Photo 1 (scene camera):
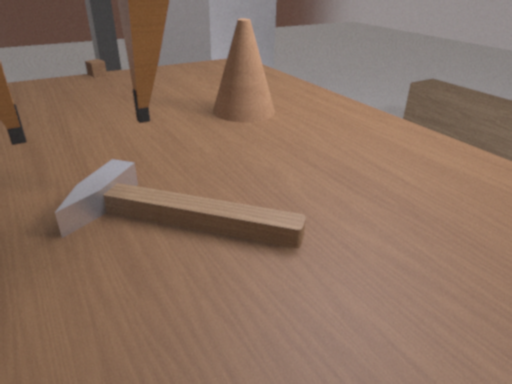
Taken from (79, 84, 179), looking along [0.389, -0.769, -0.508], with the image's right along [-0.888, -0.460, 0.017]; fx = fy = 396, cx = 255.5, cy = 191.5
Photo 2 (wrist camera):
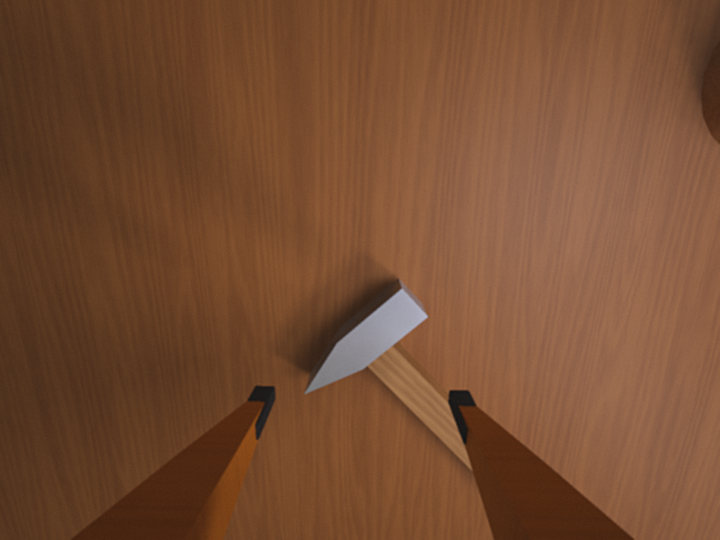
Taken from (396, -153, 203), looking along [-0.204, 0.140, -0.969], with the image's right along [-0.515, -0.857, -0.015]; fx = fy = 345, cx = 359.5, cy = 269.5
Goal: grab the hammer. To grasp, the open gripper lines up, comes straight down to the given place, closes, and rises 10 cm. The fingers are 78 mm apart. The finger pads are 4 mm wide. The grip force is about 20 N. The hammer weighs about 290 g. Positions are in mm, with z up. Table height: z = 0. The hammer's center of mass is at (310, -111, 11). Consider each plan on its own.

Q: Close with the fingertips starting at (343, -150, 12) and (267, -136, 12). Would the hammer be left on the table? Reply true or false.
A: true

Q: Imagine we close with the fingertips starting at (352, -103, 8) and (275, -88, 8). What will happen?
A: It's held firmly, and lifts cleanly.

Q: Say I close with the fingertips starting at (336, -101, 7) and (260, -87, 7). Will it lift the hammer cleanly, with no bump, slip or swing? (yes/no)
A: yes

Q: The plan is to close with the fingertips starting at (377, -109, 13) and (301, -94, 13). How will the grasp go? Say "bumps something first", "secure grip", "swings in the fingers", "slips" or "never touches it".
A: secure grip

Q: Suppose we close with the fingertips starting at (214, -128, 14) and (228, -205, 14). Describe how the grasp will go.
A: A finger hits the hammer on the way in.
